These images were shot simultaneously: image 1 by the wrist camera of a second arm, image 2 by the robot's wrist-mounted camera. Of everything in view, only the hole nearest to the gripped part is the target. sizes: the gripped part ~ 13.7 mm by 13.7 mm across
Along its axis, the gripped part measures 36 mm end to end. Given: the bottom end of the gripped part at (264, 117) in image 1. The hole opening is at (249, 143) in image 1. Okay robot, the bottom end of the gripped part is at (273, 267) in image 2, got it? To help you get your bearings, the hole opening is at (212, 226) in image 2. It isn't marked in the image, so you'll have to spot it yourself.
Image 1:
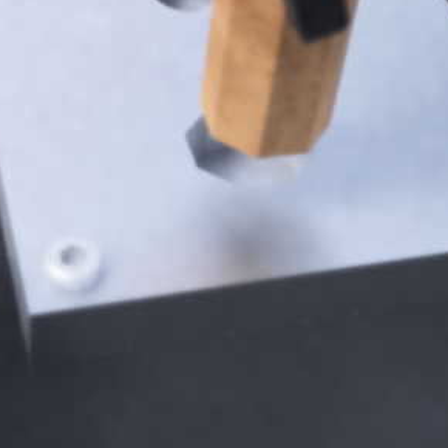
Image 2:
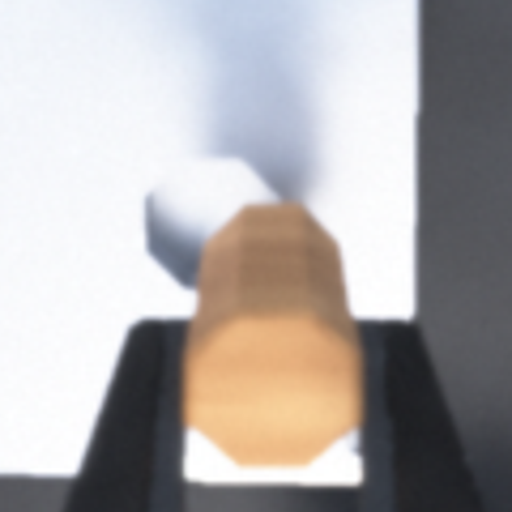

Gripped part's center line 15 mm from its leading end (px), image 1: (283, 12)
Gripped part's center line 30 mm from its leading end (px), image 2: (273, 368)
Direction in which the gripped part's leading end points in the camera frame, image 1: [-0.12, 0.75, 0.65]
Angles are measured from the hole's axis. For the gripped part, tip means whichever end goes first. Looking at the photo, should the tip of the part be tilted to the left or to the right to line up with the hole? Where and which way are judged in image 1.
To the right.
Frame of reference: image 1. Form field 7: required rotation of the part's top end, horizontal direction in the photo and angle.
Left, 2°
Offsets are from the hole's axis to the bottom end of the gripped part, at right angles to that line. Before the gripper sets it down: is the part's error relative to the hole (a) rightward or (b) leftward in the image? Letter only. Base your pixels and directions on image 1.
a
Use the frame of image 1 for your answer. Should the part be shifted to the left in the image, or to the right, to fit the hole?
It should be shifted to the left.
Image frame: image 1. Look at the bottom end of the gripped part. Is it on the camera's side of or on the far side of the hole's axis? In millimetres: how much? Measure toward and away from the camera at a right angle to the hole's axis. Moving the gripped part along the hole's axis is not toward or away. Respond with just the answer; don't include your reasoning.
Camera's side, 7 mm
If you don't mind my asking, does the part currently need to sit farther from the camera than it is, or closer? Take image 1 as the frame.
farther
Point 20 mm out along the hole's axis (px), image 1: (267, 9)
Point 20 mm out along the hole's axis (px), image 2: (193, 281)
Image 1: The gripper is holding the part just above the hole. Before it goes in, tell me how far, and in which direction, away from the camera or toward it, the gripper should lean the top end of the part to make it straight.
2 degrees, away from the camera
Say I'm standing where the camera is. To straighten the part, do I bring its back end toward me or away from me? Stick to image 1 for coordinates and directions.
Away
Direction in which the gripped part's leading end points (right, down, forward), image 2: [0.00, -0.16, 0.99]
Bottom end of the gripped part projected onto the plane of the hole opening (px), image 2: (277, 240)
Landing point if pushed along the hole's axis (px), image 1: (254, 184)
